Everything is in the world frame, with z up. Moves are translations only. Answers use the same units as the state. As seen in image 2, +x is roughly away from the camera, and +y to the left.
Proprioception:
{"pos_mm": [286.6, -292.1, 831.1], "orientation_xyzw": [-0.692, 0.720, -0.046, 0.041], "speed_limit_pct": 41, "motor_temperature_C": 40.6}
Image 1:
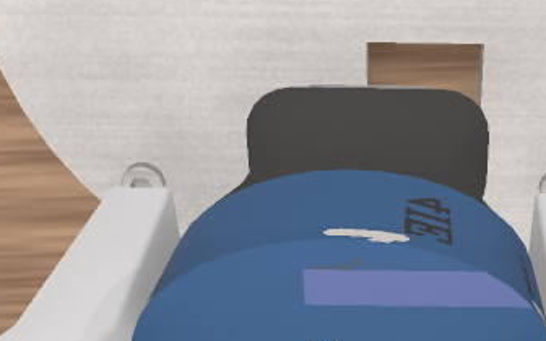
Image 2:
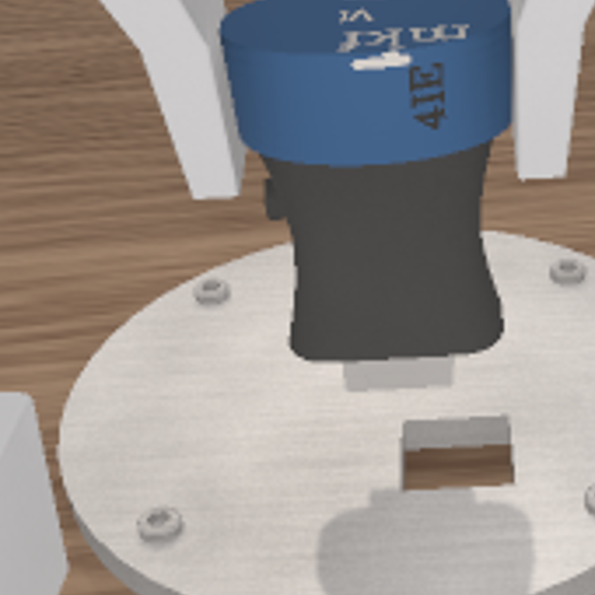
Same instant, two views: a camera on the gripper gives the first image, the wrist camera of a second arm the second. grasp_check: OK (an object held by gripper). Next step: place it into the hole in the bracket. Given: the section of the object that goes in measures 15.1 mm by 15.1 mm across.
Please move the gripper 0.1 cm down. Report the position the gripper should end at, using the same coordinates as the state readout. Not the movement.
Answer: [286.6, -292.1, 830.1]
